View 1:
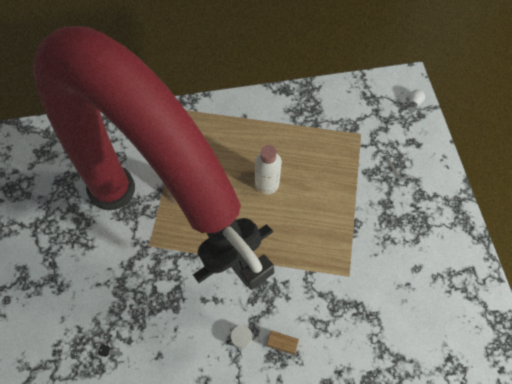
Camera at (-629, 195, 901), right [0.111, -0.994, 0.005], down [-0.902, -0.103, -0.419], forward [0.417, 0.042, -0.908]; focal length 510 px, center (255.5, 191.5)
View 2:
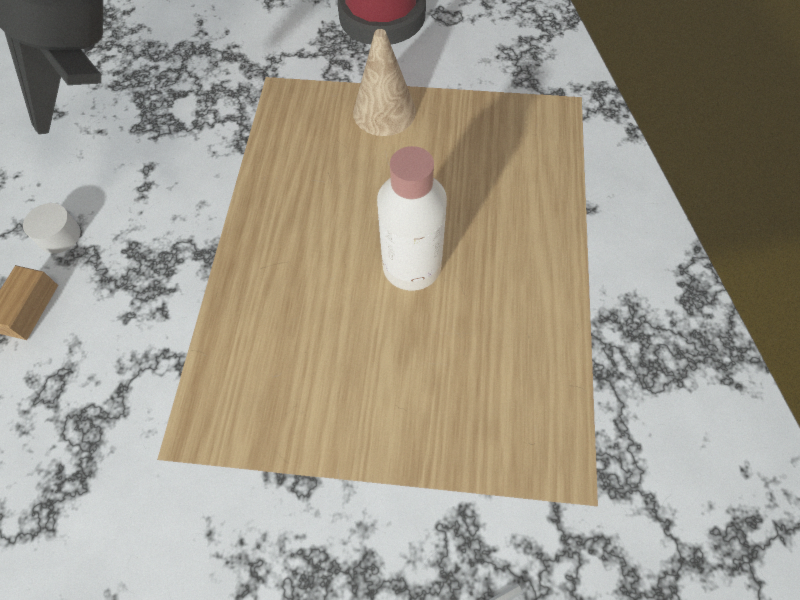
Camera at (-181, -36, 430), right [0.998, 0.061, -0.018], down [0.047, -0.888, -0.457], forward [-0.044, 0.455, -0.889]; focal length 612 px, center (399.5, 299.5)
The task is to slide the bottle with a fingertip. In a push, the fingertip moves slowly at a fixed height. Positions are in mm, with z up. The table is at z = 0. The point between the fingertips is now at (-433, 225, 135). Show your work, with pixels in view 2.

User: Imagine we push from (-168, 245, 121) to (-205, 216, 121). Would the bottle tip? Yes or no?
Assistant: Center of mass: (411, 227)
Path: (454, 135) to (396, 169)
The push is 121 mm up, and the edge of the base is 24 mm past the center of mass.
Tipping takes table friction over about 0.2, and most tables have more.
Answer: Yes
